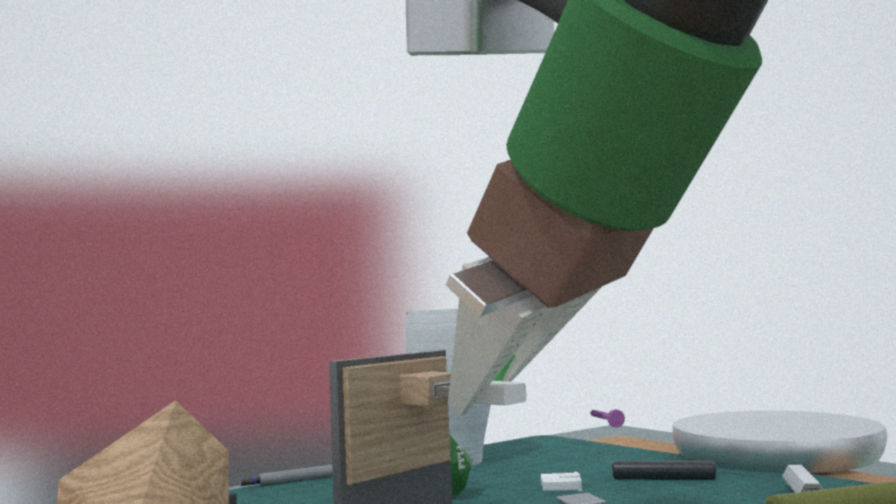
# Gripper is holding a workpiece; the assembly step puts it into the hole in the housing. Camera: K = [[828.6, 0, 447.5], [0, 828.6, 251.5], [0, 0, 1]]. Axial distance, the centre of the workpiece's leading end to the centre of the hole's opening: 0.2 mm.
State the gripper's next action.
It's lined up and straight, so guide it straight in.
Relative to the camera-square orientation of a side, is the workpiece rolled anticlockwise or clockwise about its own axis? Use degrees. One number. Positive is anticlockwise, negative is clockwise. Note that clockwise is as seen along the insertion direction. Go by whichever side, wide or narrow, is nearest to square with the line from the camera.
8
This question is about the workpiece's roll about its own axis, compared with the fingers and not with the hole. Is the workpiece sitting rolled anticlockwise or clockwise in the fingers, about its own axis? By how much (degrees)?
13 deg clockwise
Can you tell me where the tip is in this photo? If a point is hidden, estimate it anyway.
(444, 389)
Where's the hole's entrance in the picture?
(444, 389)
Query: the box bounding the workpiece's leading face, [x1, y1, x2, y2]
[435, 383, 454, 396]
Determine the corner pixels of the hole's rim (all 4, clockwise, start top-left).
(434, 385), (453, 382), (454, 393), (434, 396)
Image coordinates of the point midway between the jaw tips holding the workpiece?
(473, 400)
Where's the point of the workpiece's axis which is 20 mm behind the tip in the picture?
(477, 391)
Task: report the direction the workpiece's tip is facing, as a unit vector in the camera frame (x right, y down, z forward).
[-0.72, 0.07, 0.69]
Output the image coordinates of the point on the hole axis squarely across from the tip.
(444, 389)
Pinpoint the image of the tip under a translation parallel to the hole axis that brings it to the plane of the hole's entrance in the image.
(444, 389)
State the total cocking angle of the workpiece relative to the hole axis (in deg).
0
